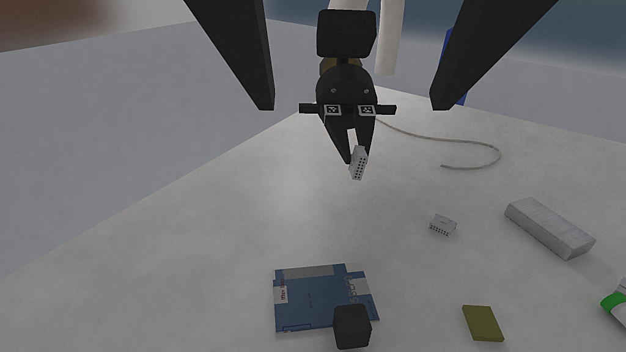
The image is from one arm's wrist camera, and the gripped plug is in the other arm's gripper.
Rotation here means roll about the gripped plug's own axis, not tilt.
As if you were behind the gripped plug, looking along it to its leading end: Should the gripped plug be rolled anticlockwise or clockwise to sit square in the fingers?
clockwise
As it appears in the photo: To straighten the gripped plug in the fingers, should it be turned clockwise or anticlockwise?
anticlockwise
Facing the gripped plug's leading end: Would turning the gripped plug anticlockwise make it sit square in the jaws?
yes
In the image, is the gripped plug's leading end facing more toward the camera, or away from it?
toward
